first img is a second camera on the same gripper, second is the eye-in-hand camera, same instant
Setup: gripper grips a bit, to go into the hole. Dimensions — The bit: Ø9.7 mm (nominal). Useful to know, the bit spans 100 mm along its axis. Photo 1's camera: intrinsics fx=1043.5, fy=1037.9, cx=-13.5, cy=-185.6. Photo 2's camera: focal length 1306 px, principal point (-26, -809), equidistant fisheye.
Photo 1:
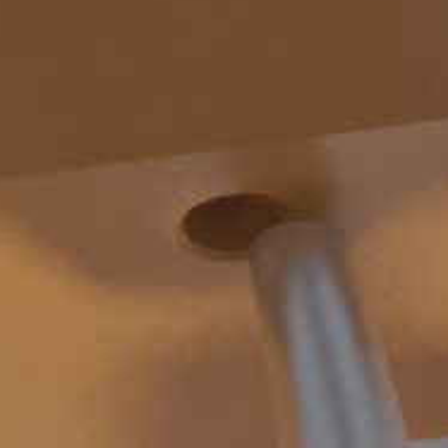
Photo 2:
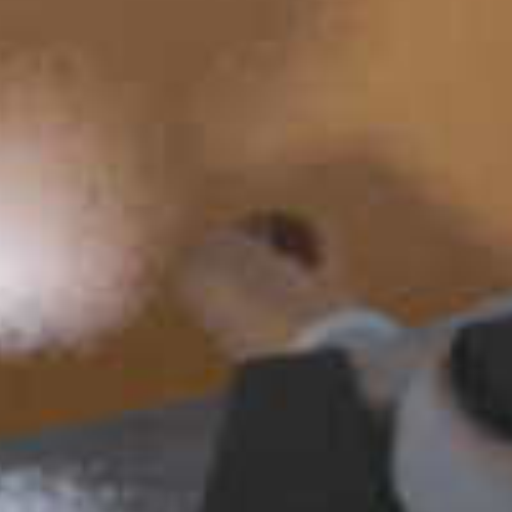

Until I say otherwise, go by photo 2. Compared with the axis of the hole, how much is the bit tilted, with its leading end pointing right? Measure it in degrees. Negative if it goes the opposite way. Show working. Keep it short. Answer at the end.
Leading end at (220, 269)
50 mm back along its center line: (373, 394)
If it were straight, that would be at (331, 346)
The difference has a component of 41.4 px right
At about 15.54 px/mm, that's 41.4 / 15.54 = 2.7 mm
Its rear end leans asin(2.7 / 50) = 3° that way, so its leading end points left
Answer: -3
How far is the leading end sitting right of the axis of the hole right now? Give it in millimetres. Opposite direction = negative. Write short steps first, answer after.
Leading end at (220, 269), hole at (272, 261)
Gap along the axis ≈ 1.8 mm
Pushed straight in, it lands at (217, 267)
Its miss has a component of 54.7 px left
Scale that way ≈ 10.01 px/mm
Offset = 54.7 / 10.01 = 5.5 mm
Answer: -5.5
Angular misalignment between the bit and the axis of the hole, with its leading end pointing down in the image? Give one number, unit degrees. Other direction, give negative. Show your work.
Leading end at (220, 269)
50 mm back along its center line: (373, 394)
If it were straight, that would be at (331, 346)
The difference has a component of 55.2 px down in the image
At about 13.54 px/mm, that's 55.2 / 13.54 = 4.1 mm
Its rear end leans asin(4.1 / 50) = 5° that way, so its leading end points up in the image
Answer: -5
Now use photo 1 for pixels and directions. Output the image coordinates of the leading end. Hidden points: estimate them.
(299, 245)
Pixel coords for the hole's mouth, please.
(236, 228)
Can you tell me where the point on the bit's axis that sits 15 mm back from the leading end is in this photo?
(335, 407)
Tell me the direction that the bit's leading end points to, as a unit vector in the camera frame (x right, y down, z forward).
[0.06, -0.53, 0.85]
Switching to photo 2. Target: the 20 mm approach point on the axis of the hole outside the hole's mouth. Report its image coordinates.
(313, 282)
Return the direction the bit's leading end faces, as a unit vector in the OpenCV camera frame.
[-0.02, 0.58, 0.81]
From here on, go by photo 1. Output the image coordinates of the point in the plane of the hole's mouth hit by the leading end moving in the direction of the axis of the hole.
(294, 227)
